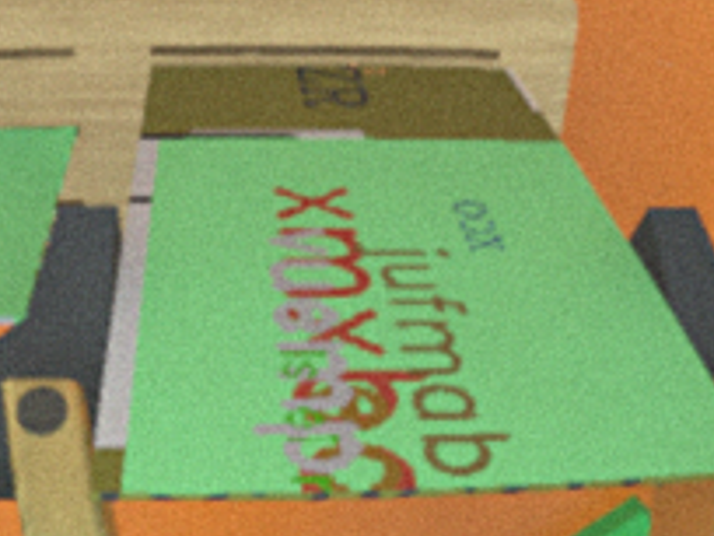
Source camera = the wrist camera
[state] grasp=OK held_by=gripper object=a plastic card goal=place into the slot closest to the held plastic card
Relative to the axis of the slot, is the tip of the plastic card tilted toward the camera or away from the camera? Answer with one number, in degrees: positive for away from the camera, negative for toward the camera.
0
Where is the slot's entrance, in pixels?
[328, 51]
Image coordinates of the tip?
[334, 66]
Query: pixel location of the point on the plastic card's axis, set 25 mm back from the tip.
[355, 139]
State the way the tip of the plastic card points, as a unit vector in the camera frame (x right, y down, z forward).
[0.00, -0.54, 0.84]
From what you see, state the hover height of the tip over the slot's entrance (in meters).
0.0065
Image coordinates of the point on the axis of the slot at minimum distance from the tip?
[332, 66]
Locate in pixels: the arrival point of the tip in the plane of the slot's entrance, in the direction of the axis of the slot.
[330, 51]
